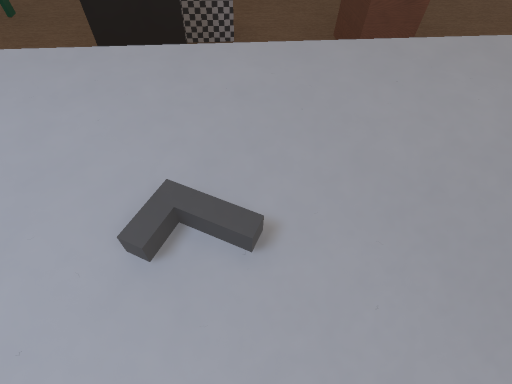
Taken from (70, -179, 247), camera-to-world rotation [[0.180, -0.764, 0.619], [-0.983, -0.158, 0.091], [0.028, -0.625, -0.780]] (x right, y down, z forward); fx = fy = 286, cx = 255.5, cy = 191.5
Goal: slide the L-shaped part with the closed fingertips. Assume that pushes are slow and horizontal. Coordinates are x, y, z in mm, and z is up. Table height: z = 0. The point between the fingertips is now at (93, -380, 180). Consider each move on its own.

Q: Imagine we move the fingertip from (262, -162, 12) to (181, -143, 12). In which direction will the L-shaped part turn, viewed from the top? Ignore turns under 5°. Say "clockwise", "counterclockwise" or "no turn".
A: clockwise

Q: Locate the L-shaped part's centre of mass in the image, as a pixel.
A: (190, 218)

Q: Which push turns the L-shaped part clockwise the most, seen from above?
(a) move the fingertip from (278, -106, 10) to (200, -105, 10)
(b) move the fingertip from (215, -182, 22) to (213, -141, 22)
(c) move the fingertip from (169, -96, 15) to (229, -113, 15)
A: (a)

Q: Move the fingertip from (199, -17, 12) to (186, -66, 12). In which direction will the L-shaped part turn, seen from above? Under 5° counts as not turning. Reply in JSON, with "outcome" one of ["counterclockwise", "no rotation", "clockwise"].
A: {"outcome": "counterclockwise"}

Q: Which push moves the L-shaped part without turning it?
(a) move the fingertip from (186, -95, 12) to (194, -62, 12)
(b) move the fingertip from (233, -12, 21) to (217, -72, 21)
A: (b)

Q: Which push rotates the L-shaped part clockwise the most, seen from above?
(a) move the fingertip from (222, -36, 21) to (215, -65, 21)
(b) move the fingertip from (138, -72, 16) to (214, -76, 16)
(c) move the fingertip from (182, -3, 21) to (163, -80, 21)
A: (b)

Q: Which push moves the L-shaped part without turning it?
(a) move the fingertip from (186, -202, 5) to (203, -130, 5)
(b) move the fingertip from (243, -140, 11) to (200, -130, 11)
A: (a)
